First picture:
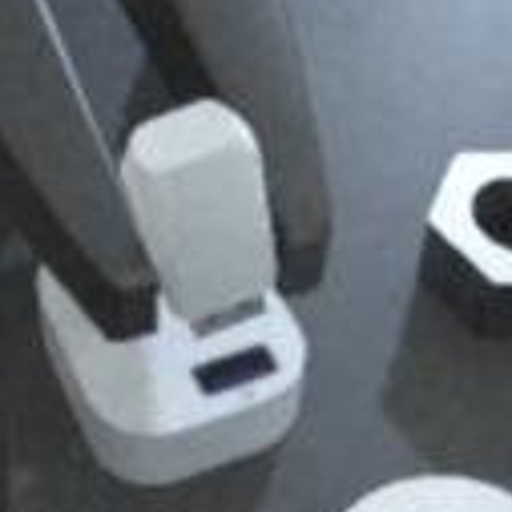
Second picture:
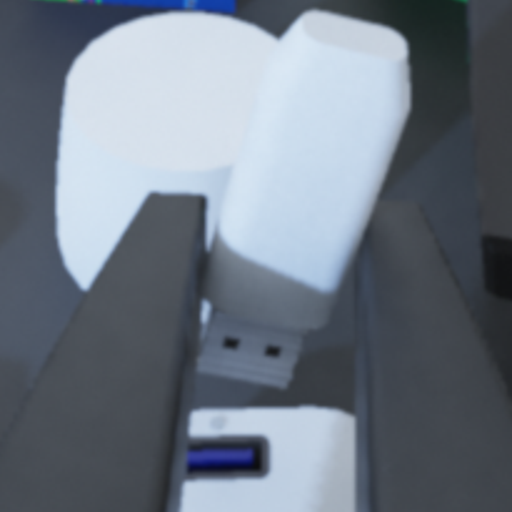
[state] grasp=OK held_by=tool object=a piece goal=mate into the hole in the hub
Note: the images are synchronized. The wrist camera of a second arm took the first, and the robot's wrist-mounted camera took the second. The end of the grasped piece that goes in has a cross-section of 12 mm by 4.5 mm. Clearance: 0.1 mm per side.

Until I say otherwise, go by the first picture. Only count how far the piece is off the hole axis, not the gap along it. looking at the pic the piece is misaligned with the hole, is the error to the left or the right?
to the left
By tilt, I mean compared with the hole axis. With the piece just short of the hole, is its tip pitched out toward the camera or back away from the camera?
Back away from the camera
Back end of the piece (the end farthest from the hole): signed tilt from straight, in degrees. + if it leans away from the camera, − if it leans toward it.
-14°
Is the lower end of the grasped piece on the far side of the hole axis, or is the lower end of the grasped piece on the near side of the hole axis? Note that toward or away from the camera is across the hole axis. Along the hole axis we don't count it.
Near side
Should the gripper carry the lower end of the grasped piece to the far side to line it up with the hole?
Yes
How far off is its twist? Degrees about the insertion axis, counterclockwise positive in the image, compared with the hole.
-4
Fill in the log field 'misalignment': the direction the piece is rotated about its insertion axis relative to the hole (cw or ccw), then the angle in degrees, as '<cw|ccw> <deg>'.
cw 4
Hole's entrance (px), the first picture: (235, 369)
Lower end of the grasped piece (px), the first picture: (227, 315)
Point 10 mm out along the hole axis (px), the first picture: (238, 332)
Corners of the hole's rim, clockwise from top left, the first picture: (195, 370), (262, 347), (274, 368), (207, 392)
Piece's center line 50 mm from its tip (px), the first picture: (182, 136)
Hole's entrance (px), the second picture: (216, 457)
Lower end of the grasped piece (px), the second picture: (241, 368)
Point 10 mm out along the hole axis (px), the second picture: (217, 412)
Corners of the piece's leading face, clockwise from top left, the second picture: (196, 347), (287, 364), (286, 389), (193, 372)
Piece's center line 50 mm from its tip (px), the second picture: (354, 37)
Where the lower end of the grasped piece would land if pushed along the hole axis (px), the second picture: (237, 449)
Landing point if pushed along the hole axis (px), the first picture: (222, 380)
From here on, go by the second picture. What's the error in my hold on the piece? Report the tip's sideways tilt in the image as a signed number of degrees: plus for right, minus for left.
-13°
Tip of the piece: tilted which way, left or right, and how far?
13° to the left
